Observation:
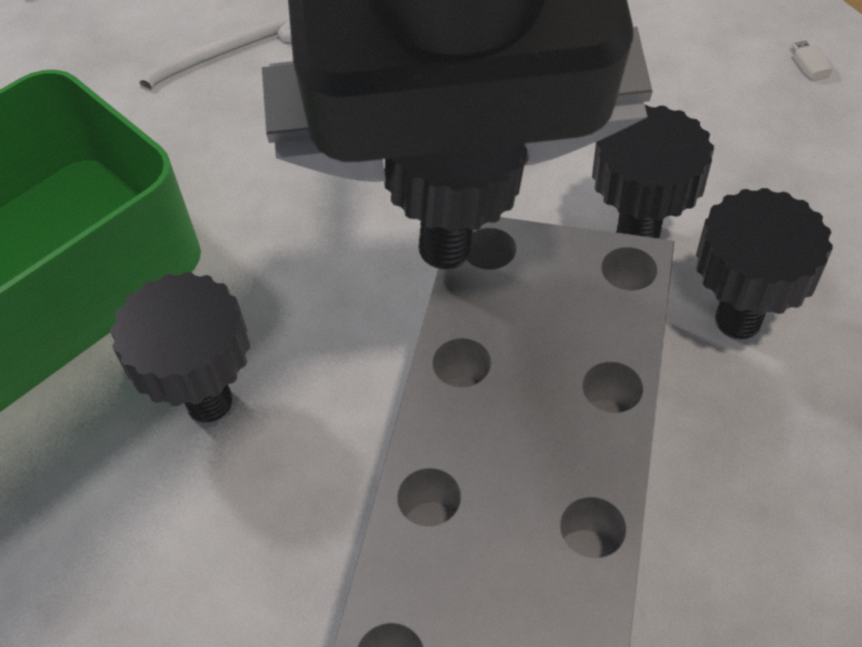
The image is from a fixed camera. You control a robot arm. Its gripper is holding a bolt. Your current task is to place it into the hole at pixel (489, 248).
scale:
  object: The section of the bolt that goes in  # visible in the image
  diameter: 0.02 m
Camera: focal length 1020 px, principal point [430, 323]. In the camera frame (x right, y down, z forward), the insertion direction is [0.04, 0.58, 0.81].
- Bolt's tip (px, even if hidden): [444, 251]
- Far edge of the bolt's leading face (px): [443, 233]
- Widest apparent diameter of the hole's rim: 54 px
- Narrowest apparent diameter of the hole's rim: 42 px
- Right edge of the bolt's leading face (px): [467, 252]
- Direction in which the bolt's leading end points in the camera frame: [-0.06, 0.60, 0.80]
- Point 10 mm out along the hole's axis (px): [489, 231]
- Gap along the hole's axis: 8.8 mm
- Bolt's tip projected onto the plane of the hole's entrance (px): [444, 265]
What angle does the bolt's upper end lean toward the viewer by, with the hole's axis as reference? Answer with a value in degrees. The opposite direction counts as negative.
-1
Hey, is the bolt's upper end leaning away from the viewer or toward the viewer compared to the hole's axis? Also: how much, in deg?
Away, 1 degree
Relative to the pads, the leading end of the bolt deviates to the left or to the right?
Left
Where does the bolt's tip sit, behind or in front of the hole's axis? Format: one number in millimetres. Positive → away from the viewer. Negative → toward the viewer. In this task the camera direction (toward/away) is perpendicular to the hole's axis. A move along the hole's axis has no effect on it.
-8.0
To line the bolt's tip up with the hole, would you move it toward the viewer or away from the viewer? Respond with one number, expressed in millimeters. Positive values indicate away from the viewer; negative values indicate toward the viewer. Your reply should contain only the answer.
8.0
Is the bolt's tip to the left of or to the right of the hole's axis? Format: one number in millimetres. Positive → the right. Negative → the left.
-17.5
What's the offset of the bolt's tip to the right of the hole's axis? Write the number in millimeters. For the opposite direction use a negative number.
-17.5
